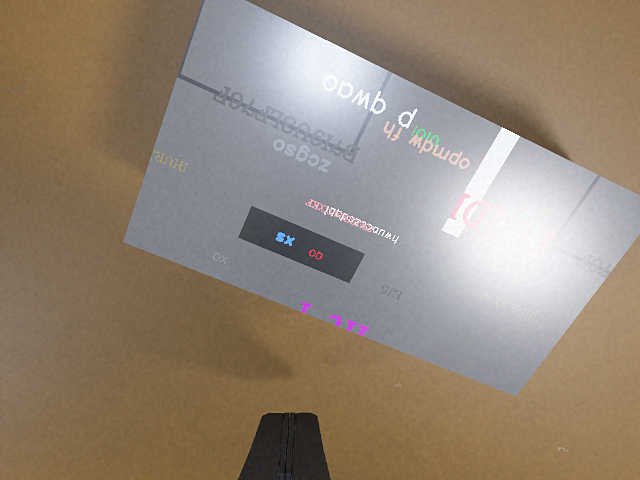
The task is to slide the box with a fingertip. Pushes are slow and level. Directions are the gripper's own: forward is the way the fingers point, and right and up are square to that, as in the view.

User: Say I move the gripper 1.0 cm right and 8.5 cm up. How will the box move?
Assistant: It slides, and turns clockwise by about 20° (seen from above).
